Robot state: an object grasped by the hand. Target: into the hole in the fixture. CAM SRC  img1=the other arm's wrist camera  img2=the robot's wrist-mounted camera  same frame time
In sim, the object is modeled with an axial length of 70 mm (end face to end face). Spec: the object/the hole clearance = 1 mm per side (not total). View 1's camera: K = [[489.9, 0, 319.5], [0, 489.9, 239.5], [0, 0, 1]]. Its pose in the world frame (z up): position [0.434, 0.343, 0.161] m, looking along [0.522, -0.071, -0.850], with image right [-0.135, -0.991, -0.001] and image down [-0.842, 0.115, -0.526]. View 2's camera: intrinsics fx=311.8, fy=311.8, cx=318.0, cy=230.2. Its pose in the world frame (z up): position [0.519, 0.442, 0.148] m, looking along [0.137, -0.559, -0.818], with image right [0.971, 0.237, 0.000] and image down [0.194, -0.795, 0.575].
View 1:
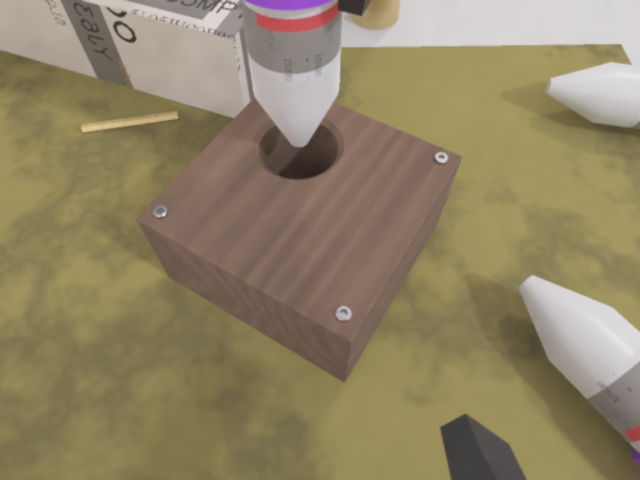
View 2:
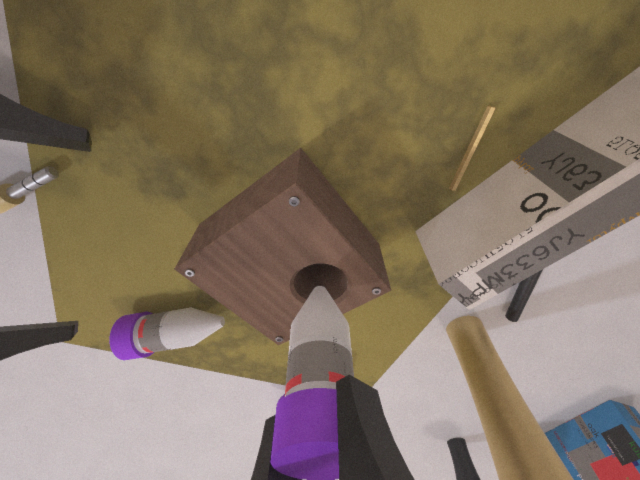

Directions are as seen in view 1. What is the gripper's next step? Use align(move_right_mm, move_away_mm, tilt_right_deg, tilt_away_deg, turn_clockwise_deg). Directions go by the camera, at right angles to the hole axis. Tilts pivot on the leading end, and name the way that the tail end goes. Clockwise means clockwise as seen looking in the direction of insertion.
align(-0.3, 0.3, 0, 0, 0)
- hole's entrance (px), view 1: [298, 144]
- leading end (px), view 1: [299, 139]
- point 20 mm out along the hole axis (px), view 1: [295, 98]
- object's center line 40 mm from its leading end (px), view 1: [293, 31]
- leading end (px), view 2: [319, 290]
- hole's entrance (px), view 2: [320, 286]
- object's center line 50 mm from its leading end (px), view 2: [320, 394]
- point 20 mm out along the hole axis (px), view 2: [320, 319]
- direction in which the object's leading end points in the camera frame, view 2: [0.00, -0.57, 0.82]
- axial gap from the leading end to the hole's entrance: 2.5 mm
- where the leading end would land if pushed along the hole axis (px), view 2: [319, 286]
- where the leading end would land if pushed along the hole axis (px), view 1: [299, 145]
